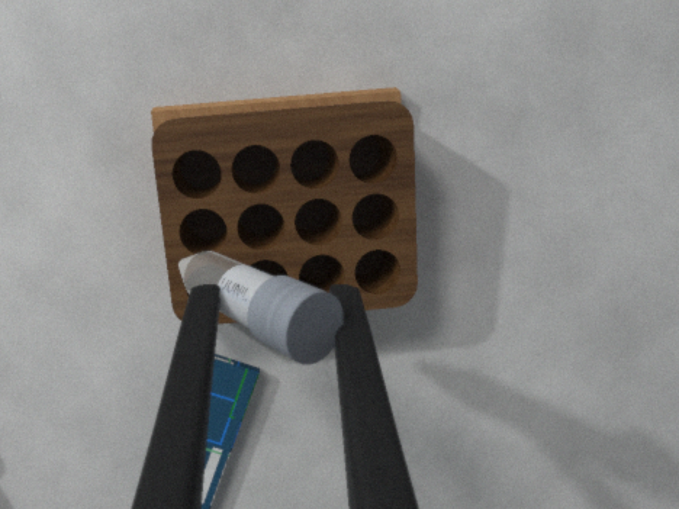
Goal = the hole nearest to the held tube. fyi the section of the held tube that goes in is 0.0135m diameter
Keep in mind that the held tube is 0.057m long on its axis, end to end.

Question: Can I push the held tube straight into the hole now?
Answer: No. Swing the held tube's tail end 34.9 degrees left, pivoting on its tip. Move the held tube 3.5 mm right and 2.8 mm toward the top of the picture. Then push it straight in.
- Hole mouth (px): (203, 232)
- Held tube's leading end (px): (183, 264)
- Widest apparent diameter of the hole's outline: 48 px
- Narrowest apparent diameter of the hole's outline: 46 px
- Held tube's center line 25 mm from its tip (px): (232, 287)
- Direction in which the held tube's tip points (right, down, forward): [-0.61, -0.21, 0.76]
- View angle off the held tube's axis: 32.9 degrees
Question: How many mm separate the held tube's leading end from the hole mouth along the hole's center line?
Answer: Unclear when looking along the axis: probably 13 to 34 mm. A side view would settle it.
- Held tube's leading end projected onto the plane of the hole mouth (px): (193, 240)
